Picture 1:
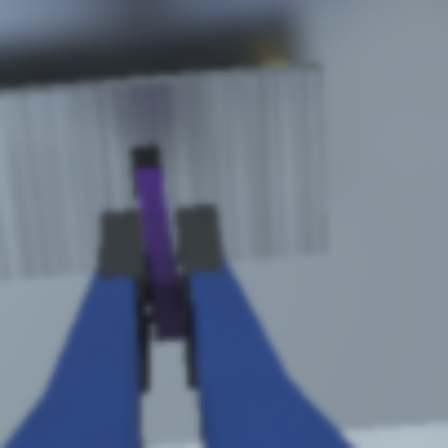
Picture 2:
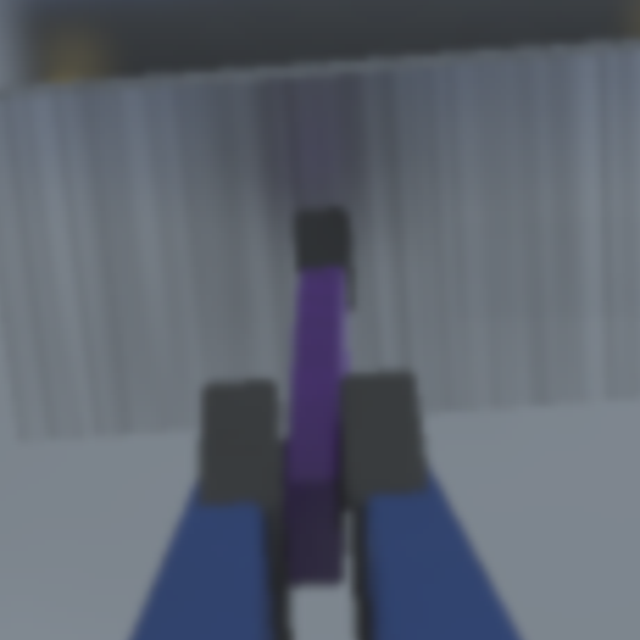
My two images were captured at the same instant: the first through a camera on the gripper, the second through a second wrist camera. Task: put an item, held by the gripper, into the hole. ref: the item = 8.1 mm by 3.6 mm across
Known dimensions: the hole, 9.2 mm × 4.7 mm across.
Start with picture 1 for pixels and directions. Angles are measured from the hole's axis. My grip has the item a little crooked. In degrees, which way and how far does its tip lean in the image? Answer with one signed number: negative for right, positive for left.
2°
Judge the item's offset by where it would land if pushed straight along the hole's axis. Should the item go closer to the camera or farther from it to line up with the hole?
Farther
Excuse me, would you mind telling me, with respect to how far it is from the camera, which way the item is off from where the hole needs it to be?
Too near the camera
